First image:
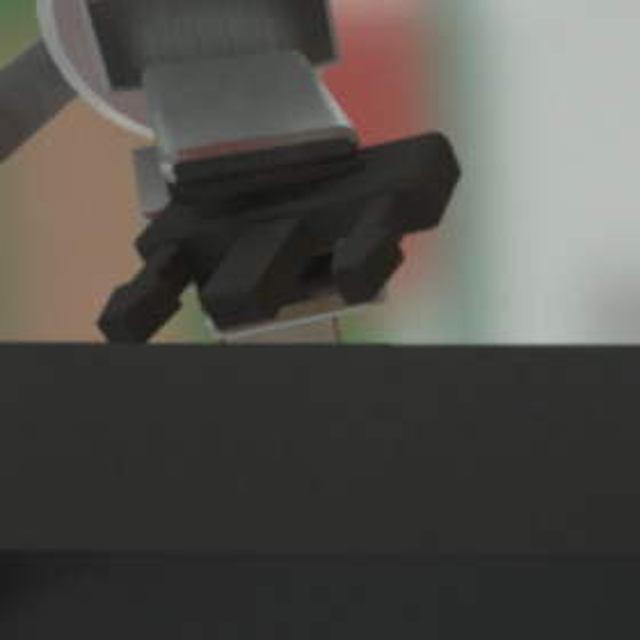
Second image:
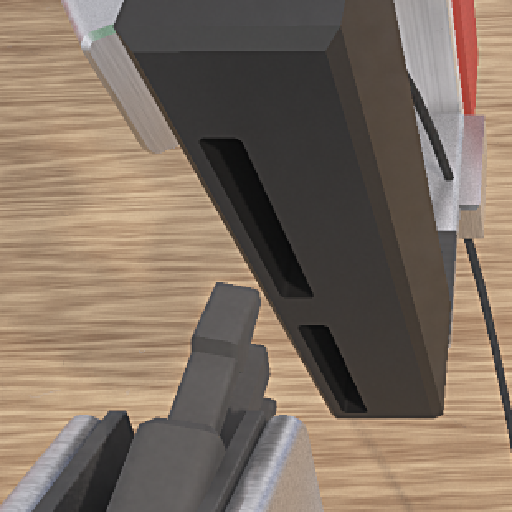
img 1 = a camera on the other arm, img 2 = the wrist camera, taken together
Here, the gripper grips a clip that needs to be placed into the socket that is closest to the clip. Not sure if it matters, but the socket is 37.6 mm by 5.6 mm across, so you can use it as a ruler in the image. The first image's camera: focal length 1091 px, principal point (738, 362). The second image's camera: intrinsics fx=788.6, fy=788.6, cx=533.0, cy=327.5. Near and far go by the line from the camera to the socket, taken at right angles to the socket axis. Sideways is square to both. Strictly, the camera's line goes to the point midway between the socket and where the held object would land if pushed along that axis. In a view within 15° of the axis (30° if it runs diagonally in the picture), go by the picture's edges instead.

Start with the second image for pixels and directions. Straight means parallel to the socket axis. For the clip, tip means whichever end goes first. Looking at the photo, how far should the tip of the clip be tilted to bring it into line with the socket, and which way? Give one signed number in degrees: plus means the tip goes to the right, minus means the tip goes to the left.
-5°
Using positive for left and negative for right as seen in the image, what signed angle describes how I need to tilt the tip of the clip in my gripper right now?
5°
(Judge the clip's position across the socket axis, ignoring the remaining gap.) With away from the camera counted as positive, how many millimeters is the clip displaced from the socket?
-2.9 mm
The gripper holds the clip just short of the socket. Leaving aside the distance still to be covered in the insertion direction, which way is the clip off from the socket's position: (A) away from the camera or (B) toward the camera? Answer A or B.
B
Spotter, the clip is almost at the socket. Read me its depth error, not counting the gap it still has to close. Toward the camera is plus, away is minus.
+2.9 mm
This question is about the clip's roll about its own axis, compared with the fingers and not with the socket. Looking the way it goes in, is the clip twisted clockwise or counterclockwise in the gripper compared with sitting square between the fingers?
It's twisted clockwise in the gripper.
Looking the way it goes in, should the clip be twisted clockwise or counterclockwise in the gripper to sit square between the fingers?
It should be twisted counterclockwise in the gripper.
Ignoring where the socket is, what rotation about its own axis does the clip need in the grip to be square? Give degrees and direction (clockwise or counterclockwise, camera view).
13° counterclockwise
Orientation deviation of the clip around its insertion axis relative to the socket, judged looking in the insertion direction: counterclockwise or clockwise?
clockwise
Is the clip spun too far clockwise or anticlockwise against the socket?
clockwise
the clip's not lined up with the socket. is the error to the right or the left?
to the right
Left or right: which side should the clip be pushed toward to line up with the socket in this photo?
left
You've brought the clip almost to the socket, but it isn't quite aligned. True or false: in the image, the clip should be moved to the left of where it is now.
True
